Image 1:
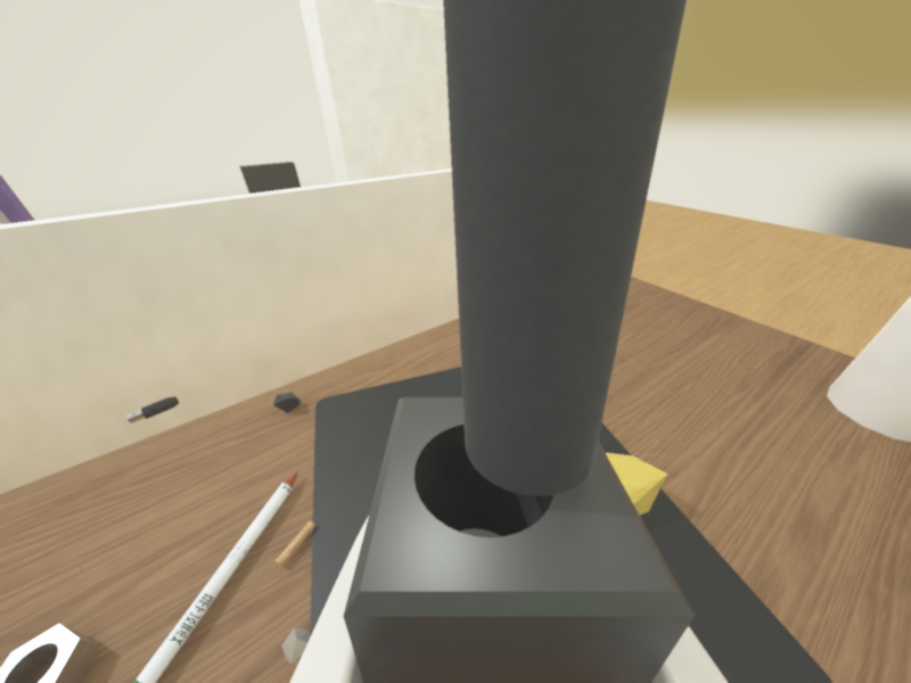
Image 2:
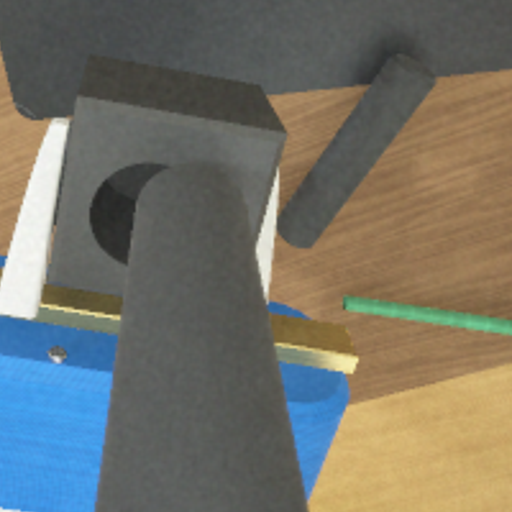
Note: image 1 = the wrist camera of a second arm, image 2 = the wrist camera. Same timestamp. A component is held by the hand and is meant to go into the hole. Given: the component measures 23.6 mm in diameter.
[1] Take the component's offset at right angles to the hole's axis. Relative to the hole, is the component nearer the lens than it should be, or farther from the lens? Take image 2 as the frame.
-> Nearer
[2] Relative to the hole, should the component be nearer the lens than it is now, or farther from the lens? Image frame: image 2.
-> Farther
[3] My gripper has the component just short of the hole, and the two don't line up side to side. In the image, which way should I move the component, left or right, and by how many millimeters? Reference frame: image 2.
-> Left, 9.2 mm
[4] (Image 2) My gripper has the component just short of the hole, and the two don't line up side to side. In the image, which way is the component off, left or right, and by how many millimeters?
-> Right, 9.2 mm
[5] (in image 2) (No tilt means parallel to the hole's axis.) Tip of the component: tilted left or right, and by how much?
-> Right by 3°
